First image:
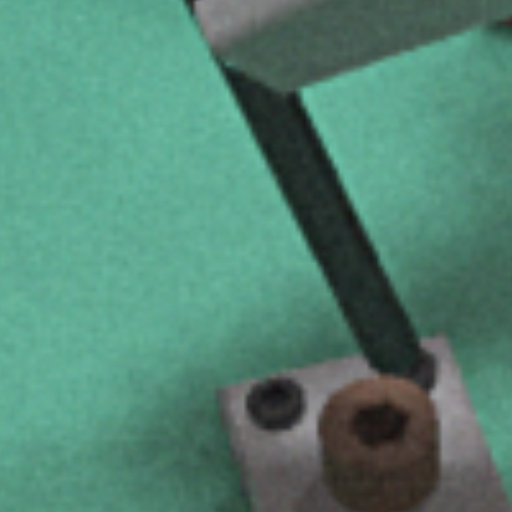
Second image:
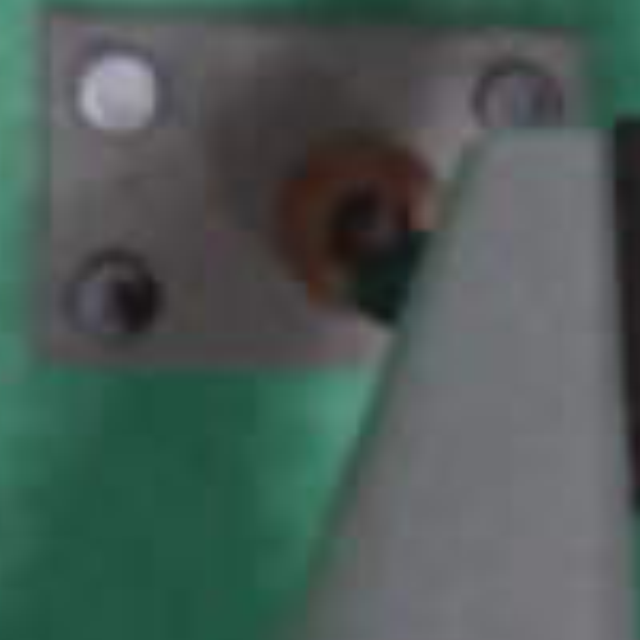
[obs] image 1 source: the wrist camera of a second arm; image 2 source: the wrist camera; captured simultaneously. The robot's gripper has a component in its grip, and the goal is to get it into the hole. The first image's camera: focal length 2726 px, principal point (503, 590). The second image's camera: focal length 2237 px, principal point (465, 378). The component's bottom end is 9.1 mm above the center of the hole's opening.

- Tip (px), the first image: (397, 359)
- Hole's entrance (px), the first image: (378, 422)
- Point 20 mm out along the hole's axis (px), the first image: (367, 288)
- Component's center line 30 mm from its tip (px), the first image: (281, 125)
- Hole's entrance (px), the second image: (370, 232)
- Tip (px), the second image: (383, 287)
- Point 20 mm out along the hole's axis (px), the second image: (412, 278)
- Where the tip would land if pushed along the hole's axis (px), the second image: (365, 266)
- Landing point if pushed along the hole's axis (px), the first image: (401, 418)

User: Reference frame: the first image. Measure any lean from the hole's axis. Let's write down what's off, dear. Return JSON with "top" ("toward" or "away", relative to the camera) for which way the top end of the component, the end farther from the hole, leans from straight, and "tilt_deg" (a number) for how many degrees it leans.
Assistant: {"top": "away", "tilt_deg": 9}

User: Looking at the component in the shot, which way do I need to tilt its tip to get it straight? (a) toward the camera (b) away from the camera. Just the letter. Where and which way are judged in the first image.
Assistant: b

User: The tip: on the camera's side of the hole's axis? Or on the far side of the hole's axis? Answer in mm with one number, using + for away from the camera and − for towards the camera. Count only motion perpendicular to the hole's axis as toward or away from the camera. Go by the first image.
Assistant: 0

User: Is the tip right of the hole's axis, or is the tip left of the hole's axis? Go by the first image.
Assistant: Right

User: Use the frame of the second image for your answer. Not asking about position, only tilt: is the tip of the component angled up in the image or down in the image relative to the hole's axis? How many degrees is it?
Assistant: Can't tell exactly from this view: somewhere between 6° up and 27° down. A closer look or another angle would help.
